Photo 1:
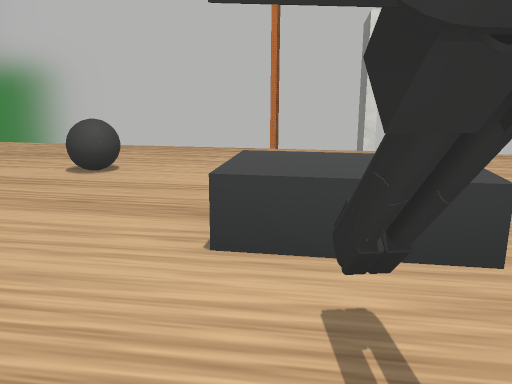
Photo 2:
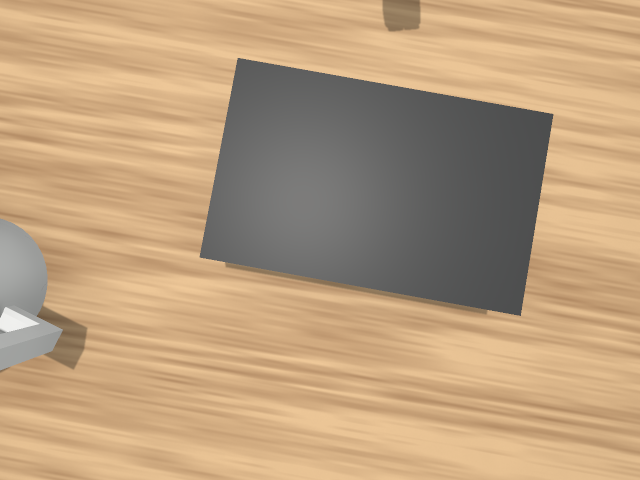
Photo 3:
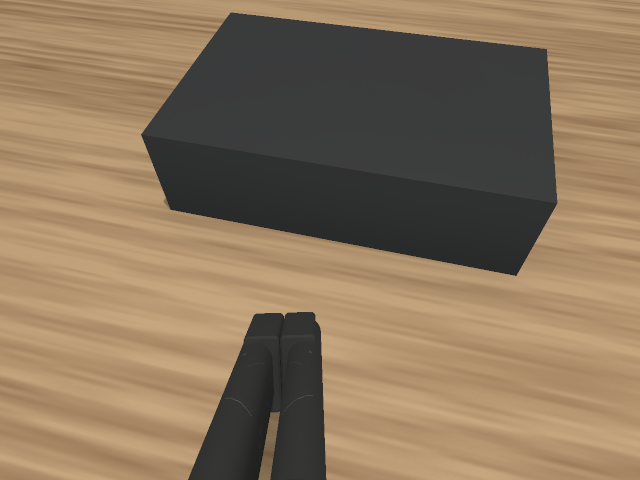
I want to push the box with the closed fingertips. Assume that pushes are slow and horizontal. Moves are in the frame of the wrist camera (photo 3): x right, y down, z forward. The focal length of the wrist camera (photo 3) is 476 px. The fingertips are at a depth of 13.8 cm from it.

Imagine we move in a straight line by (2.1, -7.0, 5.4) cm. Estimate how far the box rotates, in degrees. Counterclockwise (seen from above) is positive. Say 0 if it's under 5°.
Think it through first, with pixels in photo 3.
The push goes from (285, 345) to (346, 142).
In photo 3, it goes mostly up.
The center of mass is at (357, 129). Projected to the push's height, it's at (358, 114).
The push's line passes through the center of mass.
Pushing up, through the center of mass, slides it with almost no turn.
Answer: 0
